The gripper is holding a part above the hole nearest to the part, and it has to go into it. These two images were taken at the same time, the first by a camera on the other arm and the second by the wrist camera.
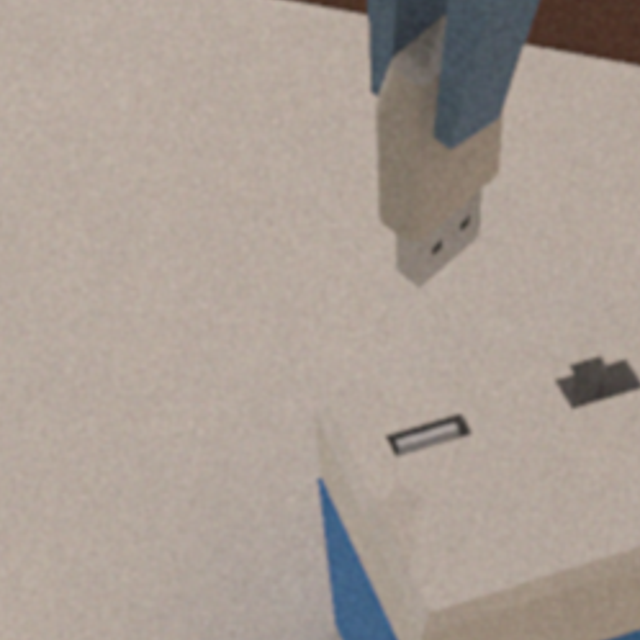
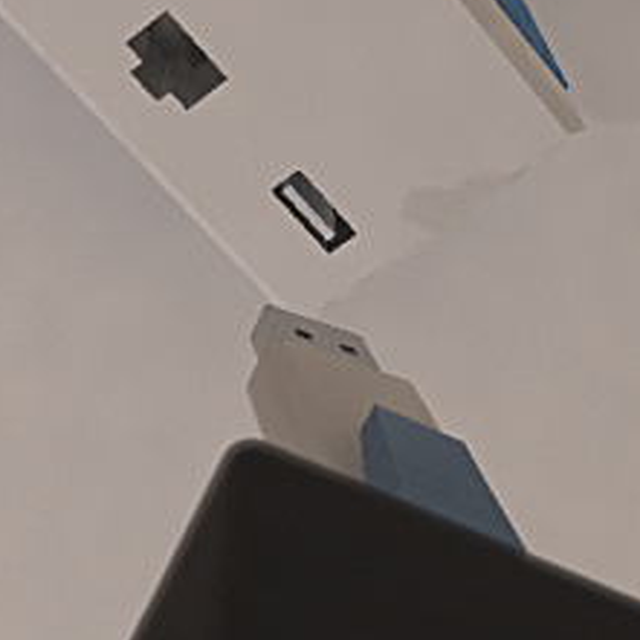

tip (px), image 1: (438, 253)
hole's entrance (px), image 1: (428, 434)
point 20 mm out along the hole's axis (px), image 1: (424, 333)
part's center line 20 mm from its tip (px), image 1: (439, 152)
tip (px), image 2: (305, 336)
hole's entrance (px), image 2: (314, 212)
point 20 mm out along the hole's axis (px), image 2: (317, 289)
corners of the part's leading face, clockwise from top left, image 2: (264, 302), (362, 335), (345, 370), (248, 338)
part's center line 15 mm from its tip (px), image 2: (338, 404)
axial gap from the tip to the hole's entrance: 33 mm
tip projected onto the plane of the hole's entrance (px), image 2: (303, 199)
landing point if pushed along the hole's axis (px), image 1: (444, 430)
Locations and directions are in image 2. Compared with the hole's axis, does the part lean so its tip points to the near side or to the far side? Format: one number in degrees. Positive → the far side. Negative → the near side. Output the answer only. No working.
5.9
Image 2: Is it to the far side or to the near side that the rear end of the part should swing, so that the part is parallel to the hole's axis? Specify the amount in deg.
5.9 degrees to the far side
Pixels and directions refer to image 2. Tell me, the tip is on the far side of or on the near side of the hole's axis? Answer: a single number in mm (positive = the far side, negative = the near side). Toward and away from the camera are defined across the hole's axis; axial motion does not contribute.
-2
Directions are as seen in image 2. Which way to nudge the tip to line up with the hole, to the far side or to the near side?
far side
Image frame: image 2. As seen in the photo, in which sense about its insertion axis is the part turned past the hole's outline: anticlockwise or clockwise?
anticlockwise
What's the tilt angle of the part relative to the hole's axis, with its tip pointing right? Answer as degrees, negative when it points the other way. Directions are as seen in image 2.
-11.7
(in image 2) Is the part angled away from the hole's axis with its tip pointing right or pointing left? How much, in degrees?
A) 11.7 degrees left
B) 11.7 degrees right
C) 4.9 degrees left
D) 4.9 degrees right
A
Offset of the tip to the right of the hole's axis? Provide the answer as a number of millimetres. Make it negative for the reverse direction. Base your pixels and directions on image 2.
-1
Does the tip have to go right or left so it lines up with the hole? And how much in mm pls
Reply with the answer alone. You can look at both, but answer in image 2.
1 mm right
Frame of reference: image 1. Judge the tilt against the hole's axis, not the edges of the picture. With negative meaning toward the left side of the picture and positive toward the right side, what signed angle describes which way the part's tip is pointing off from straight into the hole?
-1.8°
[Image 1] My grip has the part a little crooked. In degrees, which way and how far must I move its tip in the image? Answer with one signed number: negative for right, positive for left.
-1.8°
